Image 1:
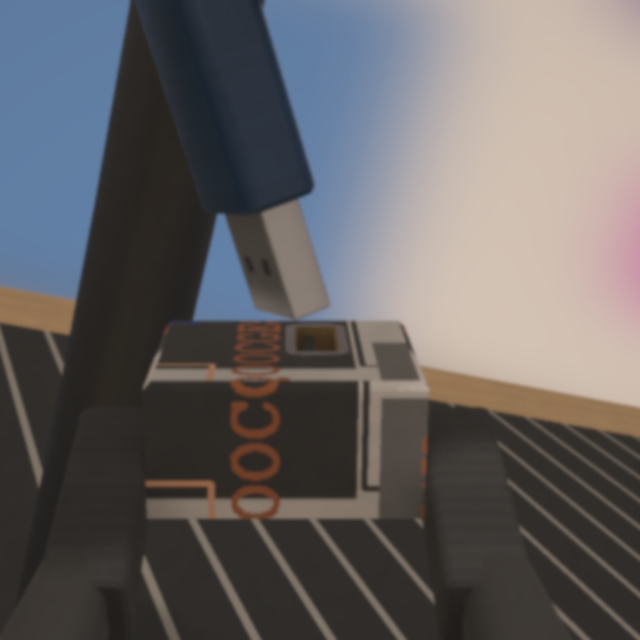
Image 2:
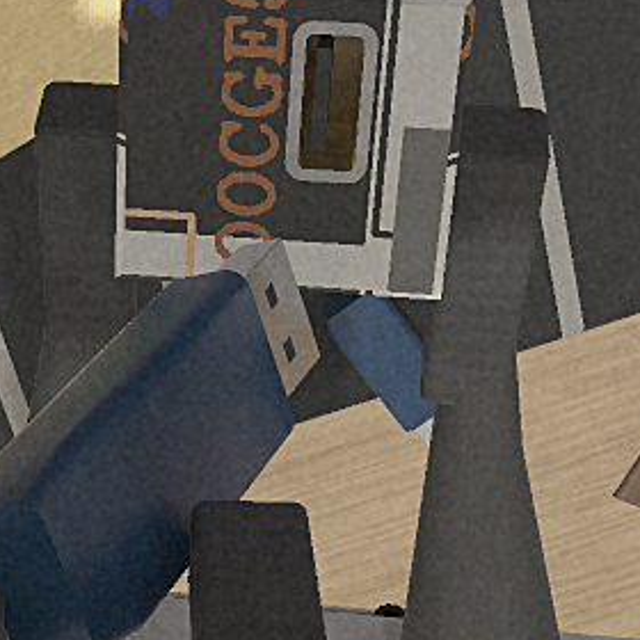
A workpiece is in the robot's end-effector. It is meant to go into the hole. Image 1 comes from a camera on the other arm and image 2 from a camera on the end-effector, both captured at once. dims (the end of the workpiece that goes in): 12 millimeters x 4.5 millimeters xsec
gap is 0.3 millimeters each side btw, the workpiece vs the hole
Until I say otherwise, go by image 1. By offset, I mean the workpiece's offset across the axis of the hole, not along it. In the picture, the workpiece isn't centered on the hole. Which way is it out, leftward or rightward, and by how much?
Leftward, 2.8 mm
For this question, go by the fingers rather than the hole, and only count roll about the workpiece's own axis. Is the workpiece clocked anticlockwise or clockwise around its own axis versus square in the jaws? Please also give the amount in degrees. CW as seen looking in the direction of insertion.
Anticlockwise, 22°
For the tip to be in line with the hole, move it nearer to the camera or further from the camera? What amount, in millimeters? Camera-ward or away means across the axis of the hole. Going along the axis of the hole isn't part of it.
Further, 16.3 mm
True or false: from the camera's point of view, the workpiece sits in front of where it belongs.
True
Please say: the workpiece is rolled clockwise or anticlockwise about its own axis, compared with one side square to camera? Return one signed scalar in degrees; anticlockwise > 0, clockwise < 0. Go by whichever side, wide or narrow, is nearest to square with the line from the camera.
19
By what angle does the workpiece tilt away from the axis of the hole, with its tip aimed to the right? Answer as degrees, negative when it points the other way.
17
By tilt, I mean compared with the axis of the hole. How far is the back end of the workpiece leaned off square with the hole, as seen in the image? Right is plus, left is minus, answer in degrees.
-17°
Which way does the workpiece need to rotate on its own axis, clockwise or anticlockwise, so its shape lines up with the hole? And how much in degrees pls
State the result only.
Clockwise, 22°
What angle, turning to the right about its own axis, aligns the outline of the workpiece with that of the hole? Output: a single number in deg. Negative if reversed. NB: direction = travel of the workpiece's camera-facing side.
-22
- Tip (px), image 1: [292, 308]
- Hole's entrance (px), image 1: [316, 338]
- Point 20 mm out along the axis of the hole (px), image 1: [317, 174]
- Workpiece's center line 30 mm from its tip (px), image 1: [204, 31]
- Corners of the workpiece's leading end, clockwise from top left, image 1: [254, 310], [290, 296], [332, 306], [294, 321]
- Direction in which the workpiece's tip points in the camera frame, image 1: [0.30, 0.90, 0.31]
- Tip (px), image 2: [280, 301]
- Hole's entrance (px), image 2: [330, 103]
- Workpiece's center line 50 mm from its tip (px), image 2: [35, 581]
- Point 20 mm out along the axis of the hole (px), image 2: [321, 191]
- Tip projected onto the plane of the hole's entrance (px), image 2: [285, 266]
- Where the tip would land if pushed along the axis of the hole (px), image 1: [291, 375]
